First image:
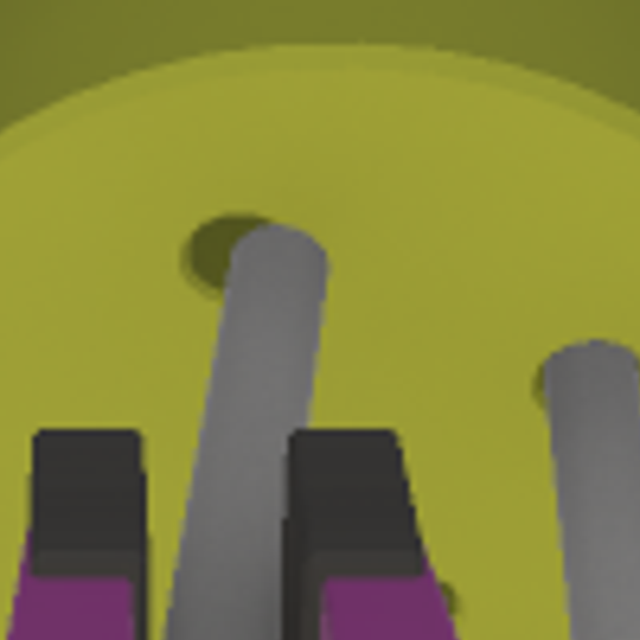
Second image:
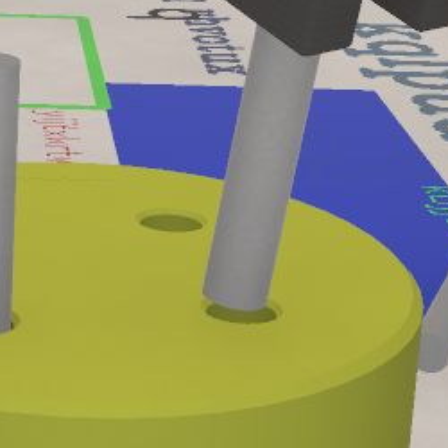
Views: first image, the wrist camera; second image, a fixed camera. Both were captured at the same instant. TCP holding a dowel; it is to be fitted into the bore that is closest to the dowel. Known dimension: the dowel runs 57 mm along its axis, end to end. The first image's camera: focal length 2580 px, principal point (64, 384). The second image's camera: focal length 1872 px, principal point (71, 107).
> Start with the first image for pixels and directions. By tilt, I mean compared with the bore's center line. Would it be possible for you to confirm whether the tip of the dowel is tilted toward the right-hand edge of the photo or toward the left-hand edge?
It is tilted toward the right-hand edge.
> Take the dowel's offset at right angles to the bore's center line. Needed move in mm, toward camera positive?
-2 mm
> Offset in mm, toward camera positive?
2 mm
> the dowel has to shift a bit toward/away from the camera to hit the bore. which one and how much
away, 2 mm
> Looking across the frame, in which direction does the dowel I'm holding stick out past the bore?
To the right.
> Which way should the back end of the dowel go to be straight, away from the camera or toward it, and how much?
Away from the camera, 5 degrees.
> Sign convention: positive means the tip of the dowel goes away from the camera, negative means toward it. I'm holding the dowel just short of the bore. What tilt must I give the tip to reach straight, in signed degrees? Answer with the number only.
-5
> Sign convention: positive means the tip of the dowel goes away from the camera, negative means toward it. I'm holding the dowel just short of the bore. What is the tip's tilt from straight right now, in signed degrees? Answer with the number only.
5
